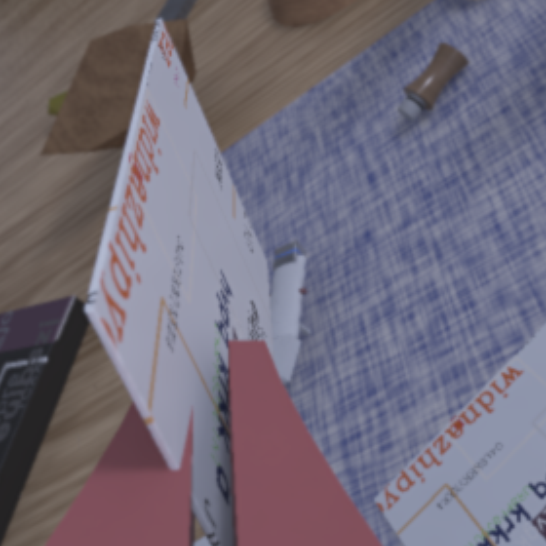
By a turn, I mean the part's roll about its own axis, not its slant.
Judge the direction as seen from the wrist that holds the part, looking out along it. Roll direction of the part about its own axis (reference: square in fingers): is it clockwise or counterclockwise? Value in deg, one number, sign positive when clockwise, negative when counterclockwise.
-21

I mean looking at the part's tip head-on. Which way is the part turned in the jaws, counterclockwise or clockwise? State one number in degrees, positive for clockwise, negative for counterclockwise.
21
